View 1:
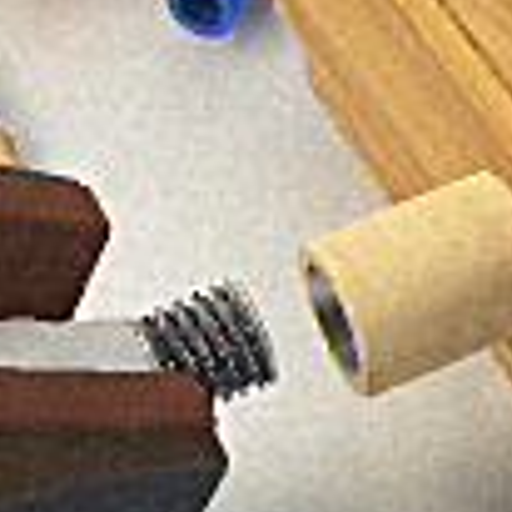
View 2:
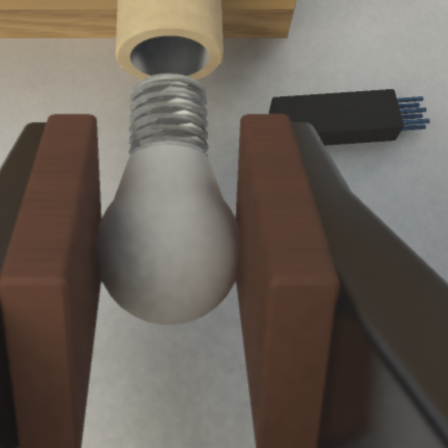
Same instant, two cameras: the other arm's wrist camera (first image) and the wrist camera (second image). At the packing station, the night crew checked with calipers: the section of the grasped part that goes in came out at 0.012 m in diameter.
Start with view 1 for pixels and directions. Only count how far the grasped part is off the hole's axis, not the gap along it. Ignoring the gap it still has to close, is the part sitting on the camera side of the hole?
Yes
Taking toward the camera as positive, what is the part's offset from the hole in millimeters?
2.7 mm
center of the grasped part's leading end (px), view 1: (256, 330)
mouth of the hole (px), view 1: (333, 322)
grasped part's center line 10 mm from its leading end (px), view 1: (165, 366)
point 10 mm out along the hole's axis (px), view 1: (247, 357)
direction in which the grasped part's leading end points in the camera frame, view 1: [0.88, -0.41, 0.26]
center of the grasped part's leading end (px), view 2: (168, 91)
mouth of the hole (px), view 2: (169, 57)
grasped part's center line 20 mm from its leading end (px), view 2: (168, 214)
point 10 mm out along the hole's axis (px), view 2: (169, 111)
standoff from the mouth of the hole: 8.5 mm
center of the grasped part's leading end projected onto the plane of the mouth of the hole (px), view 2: (168, 46)
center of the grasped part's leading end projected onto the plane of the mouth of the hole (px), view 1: (329, 300)
